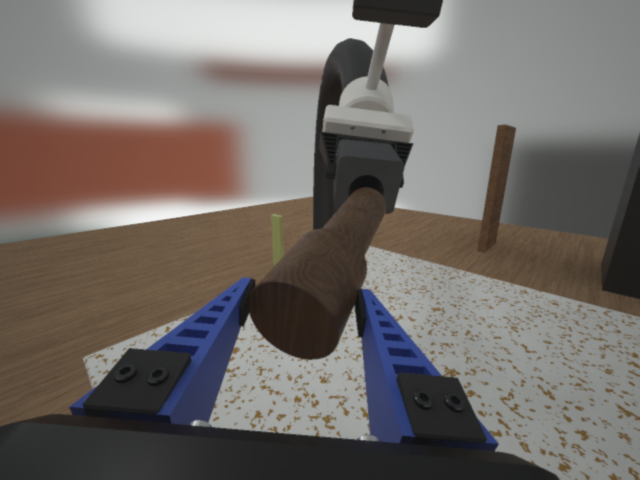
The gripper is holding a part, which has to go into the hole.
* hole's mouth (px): (365, 192)
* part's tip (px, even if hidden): (367, 205)
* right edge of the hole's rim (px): (383, 187)
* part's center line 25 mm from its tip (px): (359, 217)
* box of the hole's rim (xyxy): [348, 175, 383, 207]
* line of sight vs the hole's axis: 24°
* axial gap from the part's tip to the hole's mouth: 31.1 mm
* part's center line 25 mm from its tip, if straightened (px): (370, 219)
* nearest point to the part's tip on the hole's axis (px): (369, 206)
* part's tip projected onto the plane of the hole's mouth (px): (363, 190)

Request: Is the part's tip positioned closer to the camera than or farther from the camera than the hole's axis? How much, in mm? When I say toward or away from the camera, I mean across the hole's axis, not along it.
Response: 1.8 mm closer

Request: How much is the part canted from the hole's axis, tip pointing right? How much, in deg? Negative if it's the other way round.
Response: 18

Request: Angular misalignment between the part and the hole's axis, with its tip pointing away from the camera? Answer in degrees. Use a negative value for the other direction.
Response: 9

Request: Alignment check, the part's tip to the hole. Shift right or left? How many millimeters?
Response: 1.4 mm right

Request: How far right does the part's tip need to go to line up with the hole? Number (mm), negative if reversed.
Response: 1.4
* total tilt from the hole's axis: 20°
